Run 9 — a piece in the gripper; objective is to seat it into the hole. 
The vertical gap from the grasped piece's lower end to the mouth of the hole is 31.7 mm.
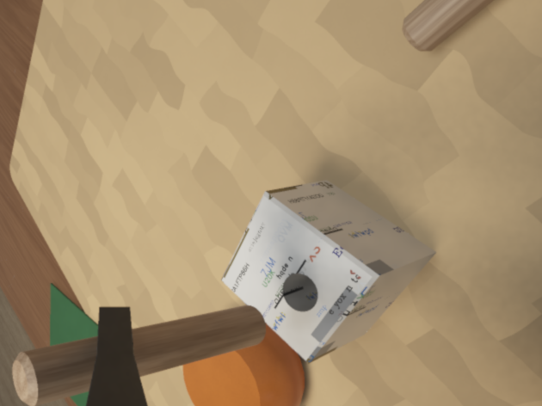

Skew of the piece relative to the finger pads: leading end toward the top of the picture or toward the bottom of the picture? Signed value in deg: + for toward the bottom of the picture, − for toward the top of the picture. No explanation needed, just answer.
8.1
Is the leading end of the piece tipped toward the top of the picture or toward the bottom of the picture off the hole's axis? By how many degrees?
down, 5.8°
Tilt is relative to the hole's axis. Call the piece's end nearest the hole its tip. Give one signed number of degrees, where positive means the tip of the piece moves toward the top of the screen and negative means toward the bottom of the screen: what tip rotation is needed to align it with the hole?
5.8
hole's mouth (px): (299, 292)
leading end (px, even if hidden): (252, 324)
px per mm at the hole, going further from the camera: 2.0
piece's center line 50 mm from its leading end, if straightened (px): (154, 364)
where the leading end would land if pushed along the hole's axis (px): (301, 304)
